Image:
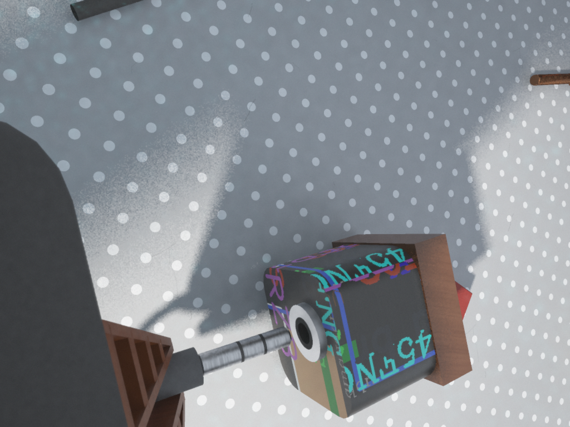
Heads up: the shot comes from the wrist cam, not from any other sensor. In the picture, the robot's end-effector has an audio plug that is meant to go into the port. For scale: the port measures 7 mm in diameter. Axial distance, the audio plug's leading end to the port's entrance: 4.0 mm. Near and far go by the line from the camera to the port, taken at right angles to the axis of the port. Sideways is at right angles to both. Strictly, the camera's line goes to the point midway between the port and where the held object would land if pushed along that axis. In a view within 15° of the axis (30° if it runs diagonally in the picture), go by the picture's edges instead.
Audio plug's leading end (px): (288, 335)
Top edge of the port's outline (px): (299, 322)
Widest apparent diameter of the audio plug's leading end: 14 px
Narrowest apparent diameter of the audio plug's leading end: 5 px
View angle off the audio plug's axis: 68 deg
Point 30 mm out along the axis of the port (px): (215, 368)
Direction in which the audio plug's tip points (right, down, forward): [0.88, -0.18, 0.43]
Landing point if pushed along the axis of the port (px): (299, 331)
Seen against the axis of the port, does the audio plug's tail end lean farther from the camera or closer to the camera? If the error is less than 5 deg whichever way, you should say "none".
none
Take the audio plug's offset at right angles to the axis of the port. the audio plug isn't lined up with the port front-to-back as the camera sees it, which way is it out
back, away from the camera
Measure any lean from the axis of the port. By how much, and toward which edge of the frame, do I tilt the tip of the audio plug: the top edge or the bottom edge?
2° toward the top edge
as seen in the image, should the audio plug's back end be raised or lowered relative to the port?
it should be lowered.
